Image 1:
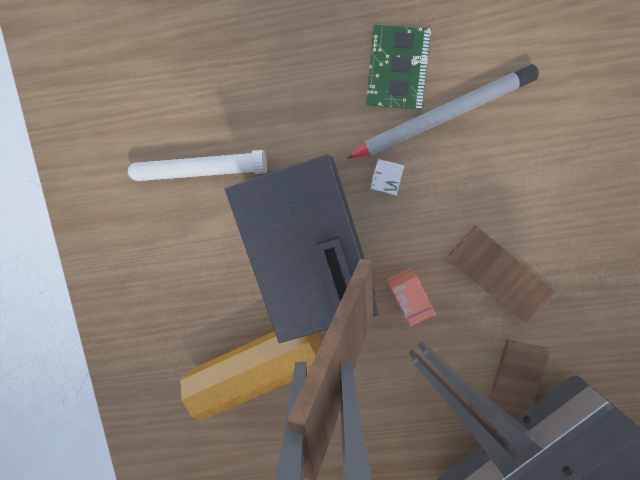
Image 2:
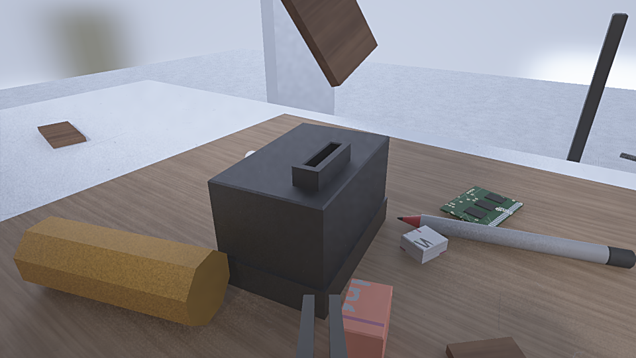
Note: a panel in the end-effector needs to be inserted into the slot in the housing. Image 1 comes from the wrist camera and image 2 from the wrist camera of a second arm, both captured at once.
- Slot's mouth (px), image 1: (337, 276)
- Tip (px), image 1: (367, 287)
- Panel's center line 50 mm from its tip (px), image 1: (325, 393)
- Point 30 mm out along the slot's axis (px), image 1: (336, 292)
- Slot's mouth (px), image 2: (323, 153)
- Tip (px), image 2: (355, 66)
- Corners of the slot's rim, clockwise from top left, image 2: (303, 164), (331, 142), (341, 143), (314, 166)
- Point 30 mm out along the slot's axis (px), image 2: (323, 86)
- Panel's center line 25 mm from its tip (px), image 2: (323, 6)
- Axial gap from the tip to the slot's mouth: 39.2 mm
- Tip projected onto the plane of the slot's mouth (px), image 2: (352, 157)
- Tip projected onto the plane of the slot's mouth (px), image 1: (362, 266)

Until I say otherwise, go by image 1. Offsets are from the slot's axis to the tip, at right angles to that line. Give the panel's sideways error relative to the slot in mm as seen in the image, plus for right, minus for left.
+12.6 mm

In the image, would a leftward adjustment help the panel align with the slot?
Yes

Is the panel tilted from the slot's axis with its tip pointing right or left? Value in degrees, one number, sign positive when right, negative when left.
17

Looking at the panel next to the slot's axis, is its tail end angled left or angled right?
Left

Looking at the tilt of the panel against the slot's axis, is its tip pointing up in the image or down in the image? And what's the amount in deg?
Up, 25 degrees

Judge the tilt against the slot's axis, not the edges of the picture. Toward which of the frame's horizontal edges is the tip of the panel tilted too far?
Toward the top edge

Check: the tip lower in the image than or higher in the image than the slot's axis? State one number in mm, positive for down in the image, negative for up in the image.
-5.1

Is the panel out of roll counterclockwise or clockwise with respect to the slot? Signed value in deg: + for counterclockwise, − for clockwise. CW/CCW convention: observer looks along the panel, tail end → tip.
-18

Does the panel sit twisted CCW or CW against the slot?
It sits twisted 18° CW.

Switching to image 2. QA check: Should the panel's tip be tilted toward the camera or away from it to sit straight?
The tip should be tilted 9° toward the camera.

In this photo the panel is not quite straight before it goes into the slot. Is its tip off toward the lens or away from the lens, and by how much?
Away from the lens, 9°
